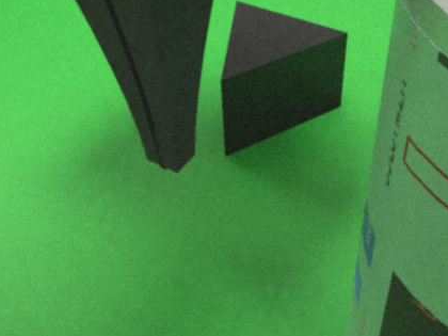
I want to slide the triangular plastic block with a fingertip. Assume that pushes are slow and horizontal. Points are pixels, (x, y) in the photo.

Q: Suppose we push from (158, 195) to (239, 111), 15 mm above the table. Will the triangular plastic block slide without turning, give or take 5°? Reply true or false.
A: true
